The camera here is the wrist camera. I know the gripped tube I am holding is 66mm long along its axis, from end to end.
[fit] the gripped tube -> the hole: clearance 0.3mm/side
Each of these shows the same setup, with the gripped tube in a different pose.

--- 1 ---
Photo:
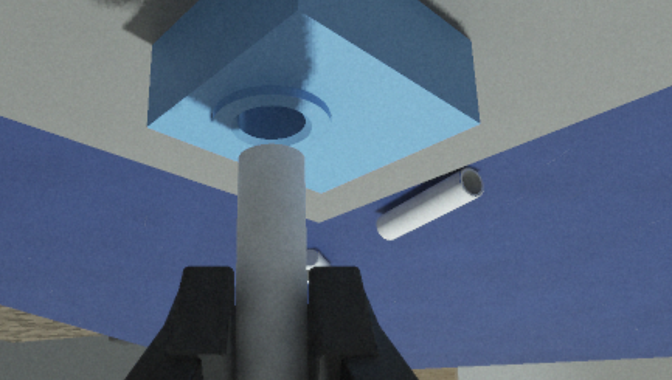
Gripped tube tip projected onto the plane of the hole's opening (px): (271, 128)
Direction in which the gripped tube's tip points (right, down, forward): [0.00, -0.96, 0.28]

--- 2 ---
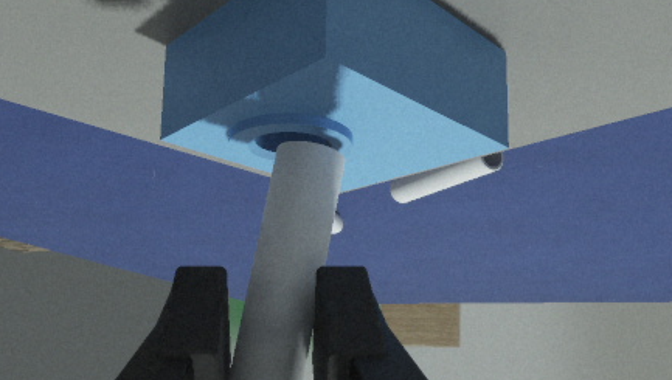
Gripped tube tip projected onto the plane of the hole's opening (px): (311, 146)
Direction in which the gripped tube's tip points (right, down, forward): [0.20, -0.97, 0.15]

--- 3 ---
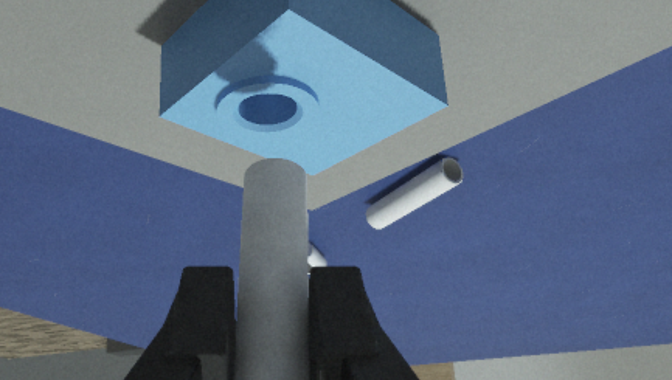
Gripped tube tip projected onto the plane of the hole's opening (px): (272, 92)
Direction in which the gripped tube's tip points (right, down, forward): [0.02, -0.87, 0.50]

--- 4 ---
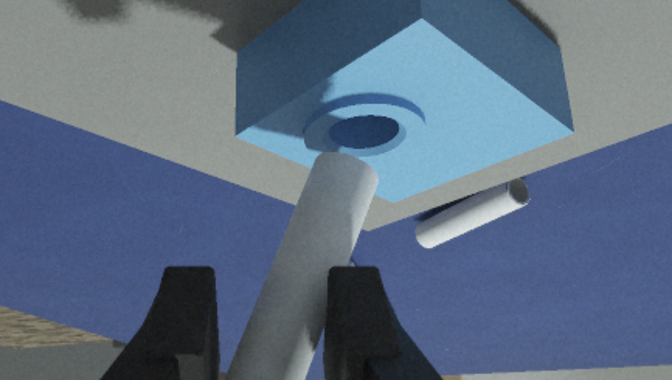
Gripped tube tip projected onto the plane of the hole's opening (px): (345, 142)
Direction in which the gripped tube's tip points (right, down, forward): [0.36, -0.89, 0.28]

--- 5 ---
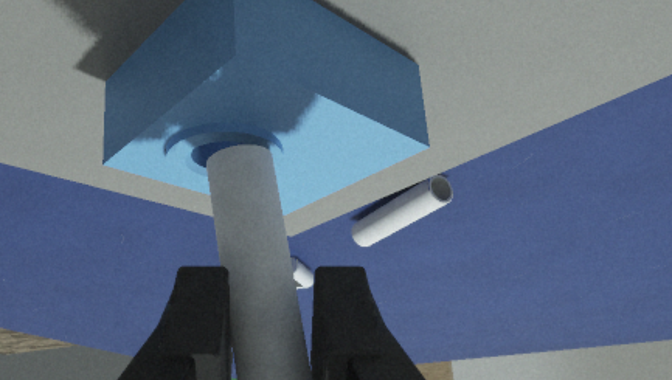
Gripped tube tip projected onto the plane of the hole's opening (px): (239, 151)
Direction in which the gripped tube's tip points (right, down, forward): [-0.16, -0.95, 0.27]

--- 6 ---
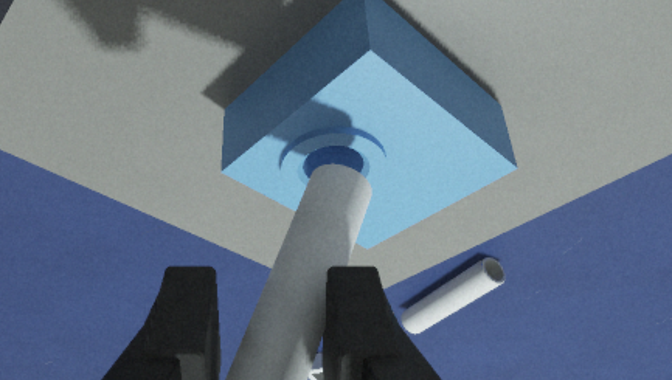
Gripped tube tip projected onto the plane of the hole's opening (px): (338, 148)
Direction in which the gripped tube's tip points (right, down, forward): [0.34, -0.81, 0.48]

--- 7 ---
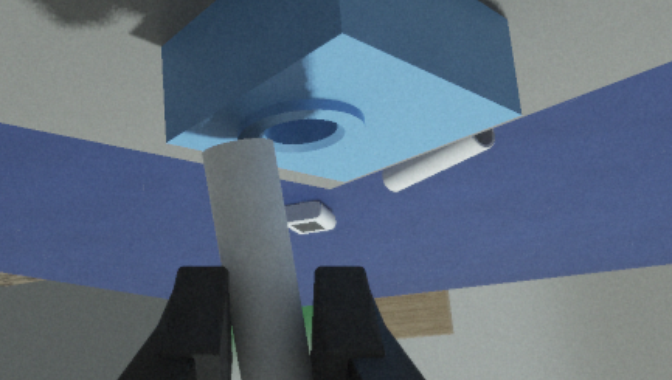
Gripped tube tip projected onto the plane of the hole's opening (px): (237, 136)
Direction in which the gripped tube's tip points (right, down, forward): [-0.17, -0.99, 0.00]

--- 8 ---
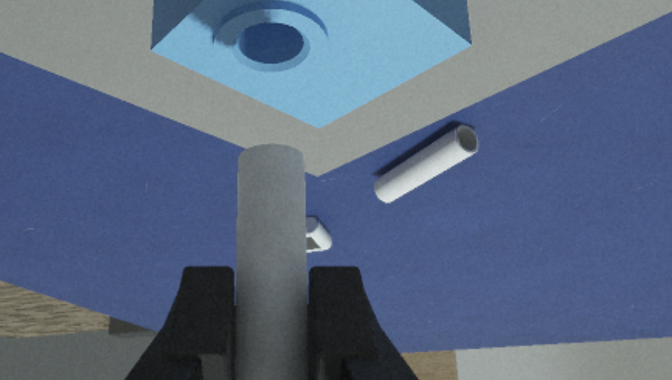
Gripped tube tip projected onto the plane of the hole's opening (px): (270, 49)
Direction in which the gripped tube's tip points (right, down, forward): [0.00, -0.96, 0.28]
